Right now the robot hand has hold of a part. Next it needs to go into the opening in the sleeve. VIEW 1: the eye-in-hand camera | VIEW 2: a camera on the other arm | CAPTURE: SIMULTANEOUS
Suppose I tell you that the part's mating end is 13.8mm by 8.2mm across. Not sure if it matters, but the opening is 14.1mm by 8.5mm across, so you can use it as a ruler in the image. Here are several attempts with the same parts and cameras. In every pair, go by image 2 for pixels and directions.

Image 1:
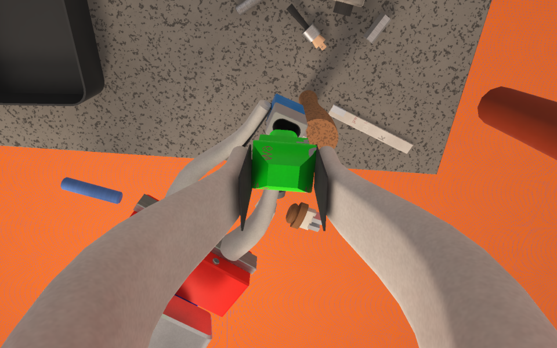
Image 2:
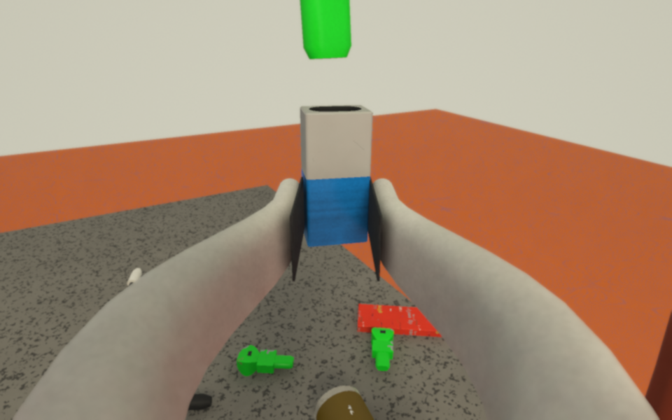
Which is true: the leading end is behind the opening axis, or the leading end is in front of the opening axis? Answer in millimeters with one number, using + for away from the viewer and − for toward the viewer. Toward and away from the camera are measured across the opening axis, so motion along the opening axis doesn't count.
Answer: 0
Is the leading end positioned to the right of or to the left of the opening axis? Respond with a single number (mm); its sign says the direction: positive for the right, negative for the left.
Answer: -2
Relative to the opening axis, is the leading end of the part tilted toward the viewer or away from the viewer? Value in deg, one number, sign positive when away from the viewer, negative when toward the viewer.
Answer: -4
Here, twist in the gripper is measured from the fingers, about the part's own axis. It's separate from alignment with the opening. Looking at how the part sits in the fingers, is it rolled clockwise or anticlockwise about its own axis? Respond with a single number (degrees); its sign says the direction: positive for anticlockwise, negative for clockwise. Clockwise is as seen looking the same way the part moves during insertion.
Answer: -5

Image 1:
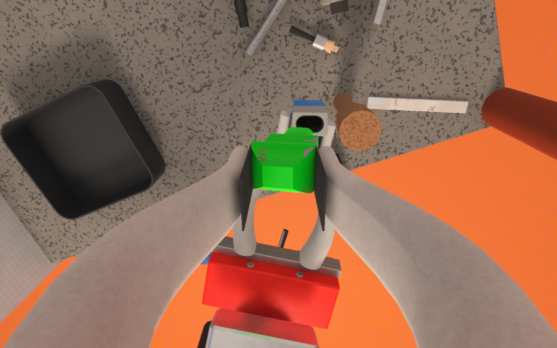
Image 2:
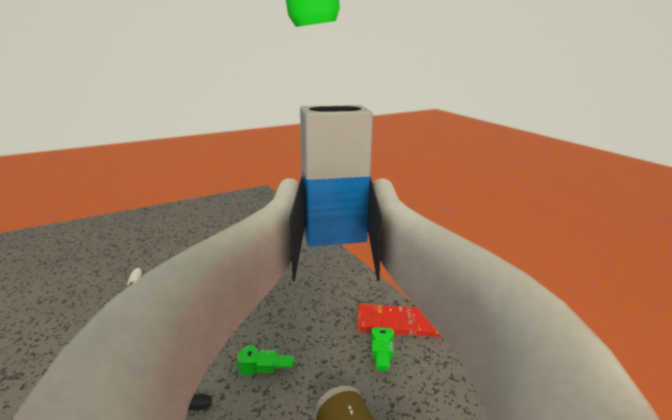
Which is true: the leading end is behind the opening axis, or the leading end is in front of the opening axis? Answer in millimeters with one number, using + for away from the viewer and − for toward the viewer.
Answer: -1
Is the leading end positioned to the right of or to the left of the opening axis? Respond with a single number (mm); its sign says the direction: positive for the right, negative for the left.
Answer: -5
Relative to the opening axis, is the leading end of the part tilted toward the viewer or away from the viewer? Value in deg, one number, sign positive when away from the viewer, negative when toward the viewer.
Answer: 3
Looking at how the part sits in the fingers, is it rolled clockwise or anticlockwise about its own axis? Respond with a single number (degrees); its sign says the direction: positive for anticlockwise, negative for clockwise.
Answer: 0

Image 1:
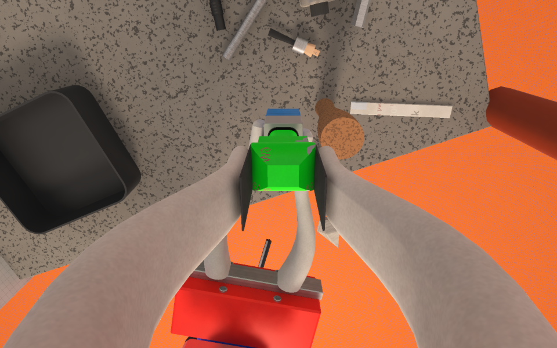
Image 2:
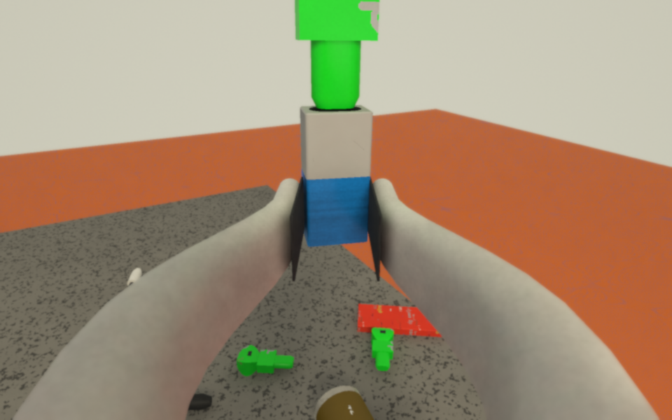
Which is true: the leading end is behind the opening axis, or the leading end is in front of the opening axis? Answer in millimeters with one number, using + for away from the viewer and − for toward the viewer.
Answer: 0
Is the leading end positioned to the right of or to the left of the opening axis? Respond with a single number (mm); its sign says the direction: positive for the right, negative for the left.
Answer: 0
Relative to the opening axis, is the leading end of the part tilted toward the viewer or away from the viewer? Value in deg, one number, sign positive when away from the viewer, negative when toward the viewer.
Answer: 0
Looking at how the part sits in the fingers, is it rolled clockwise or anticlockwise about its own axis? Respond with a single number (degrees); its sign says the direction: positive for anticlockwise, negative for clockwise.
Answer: 0

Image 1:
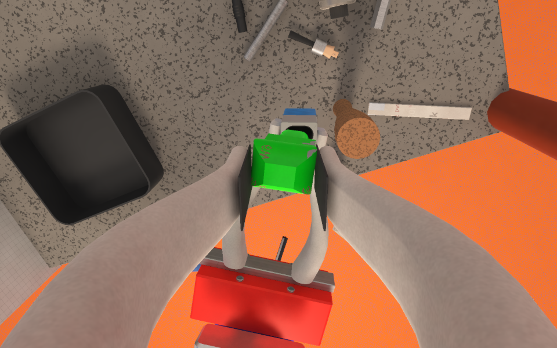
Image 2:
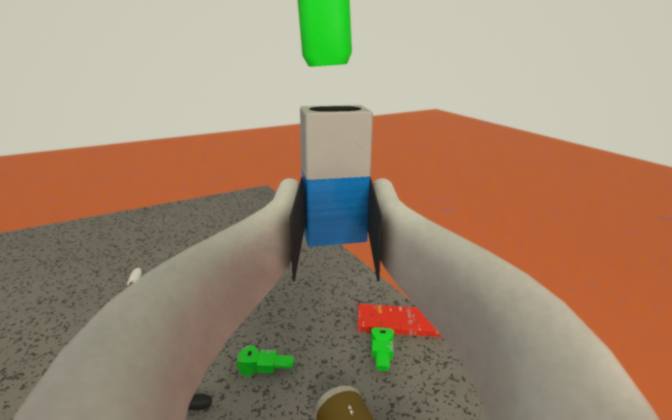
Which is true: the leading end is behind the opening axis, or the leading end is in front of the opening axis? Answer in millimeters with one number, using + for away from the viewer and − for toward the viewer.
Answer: 1
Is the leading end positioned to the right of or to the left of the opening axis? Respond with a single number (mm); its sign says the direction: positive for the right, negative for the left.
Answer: -2
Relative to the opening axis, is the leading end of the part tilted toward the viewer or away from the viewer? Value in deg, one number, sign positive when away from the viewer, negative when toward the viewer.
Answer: 1
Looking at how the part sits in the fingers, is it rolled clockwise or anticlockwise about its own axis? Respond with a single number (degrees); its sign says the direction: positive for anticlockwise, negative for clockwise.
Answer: -6

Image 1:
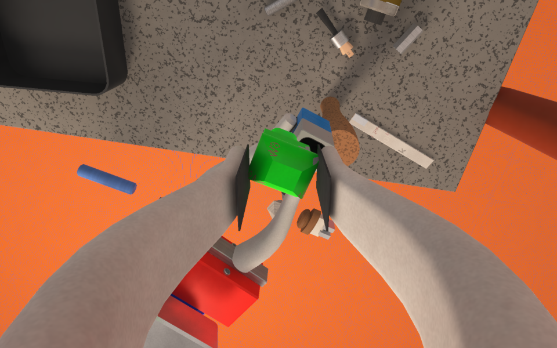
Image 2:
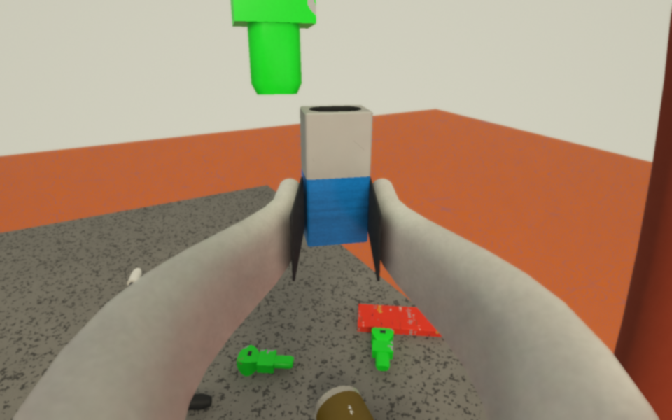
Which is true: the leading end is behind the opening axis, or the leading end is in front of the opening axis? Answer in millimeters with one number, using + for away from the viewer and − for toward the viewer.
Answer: -2
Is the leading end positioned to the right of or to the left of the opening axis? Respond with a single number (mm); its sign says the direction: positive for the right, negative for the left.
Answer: -16
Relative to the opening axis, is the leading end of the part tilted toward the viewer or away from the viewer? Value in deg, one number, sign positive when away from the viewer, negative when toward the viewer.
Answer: -7
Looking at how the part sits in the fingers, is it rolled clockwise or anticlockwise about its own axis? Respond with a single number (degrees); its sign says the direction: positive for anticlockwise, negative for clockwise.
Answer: -22
